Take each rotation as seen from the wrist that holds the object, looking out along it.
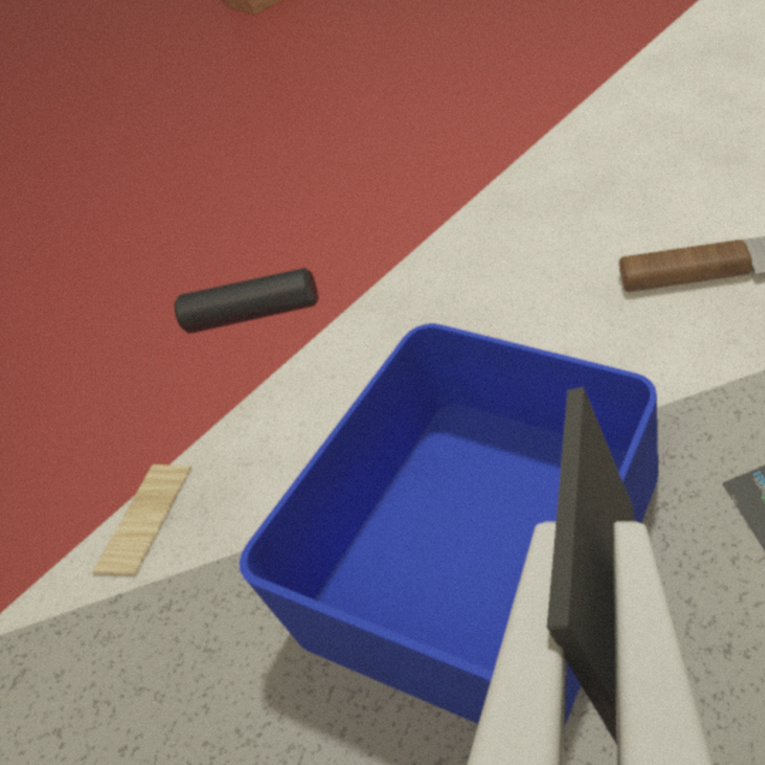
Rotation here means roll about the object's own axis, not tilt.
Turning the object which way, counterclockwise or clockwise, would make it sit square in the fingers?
Clockwise

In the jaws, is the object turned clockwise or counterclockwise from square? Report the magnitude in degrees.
Counterclockwise, 17°
